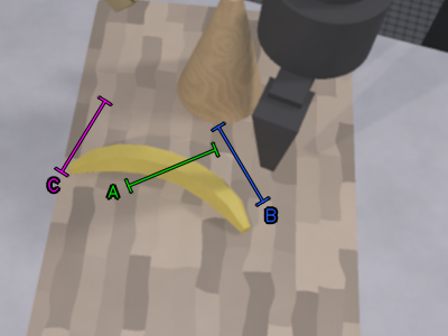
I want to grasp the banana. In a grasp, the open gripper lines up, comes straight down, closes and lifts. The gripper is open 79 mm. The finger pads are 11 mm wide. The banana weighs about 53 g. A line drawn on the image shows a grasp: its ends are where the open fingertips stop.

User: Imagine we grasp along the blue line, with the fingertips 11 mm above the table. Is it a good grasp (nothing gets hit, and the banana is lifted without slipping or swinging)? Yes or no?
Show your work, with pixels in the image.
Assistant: Open fingertips: (218, 126) and (262, 201)
Way in: clear.
Between the pads: nothing. They close 10 mm to the side of it.
Answer: No
